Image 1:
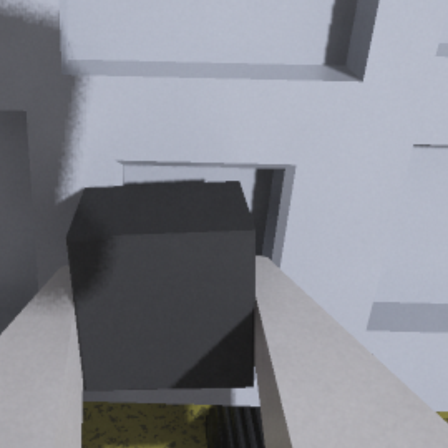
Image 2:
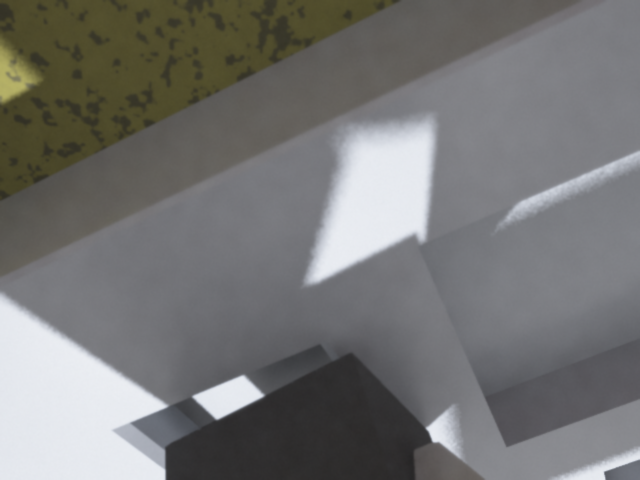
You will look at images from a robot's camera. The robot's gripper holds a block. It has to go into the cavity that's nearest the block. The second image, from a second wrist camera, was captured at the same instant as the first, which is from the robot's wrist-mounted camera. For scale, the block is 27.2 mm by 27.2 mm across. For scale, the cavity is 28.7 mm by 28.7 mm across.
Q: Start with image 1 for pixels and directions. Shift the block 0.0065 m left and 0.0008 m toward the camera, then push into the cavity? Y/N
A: No. That move goes the wrong way. Tilt the block's rear end 7° away from the camera, pivoting on its leading end. Turn it 5° clockwise, as seen from its rear end. Move the block 0.0065 m right and 0.0008 m toward the camera. Then guide it straight in.
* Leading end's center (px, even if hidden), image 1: [165, 252]
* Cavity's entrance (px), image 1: [199, 240]
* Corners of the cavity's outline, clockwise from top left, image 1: [122, 168], [286, 172], [266, 304], [121, 300]
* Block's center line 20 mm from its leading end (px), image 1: [164, 308]
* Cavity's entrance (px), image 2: [272, 443]
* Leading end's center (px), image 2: [308, 435]
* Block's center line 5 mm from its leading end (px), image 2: [315, 469]
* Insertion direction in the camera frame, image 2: [-0.14, -0.61, 0.78]
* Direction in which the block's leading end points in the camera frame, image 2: [-0.22, -0.66, 0.72]
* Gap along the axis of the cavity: 0.0019 m
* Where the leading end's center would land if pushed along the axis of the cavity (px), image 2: [306, 423]
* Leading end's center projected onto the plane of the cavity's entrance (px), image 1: [164, 247]

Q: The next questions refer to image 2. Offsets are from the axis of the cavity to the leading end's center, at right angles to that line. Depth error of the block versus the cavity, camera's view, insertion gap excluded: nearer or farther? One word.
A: nearer

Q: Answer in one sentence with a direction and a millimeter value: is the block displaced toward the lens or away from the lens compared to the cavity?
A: It is displaced 4.0 mm toward the lens.
